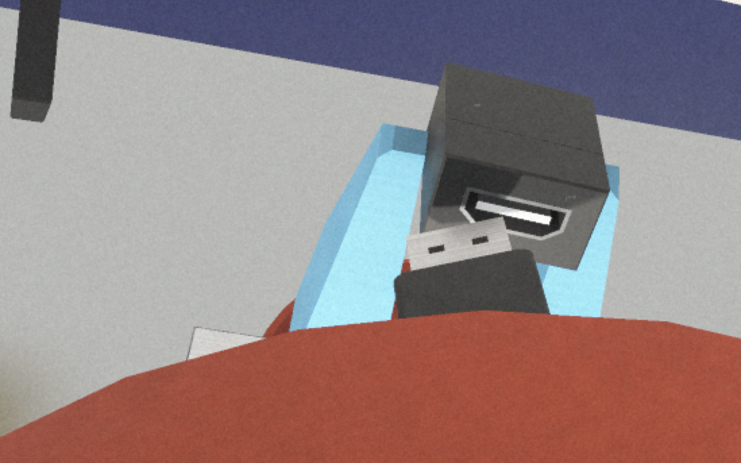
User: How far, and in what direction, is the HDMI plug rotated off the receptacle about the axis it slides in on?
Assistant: 24 degrees counterclockwise
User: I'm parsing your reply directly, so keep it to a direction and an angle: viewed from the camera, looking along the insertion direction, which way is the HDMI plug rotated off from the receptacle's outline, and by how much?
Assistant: counterclockwise 24°
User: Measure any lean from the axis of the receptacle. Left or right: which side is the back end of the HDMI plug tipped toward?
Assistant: Right
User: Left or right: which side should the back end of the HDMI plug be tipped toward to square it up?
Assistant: Left
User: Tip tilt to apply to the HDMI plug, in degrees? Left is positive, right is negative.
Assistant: -8°
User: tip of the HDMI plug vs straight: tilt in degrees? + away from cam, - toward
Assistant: -4°
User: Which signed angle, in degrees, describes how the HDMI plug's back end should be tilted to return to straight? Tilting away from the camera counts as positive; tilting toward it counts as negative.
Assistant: -4°
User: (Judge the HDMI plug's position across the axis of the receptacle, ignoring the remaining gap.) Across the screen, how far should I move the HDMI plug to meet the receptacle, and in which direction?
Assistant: 8.4 mm to the right
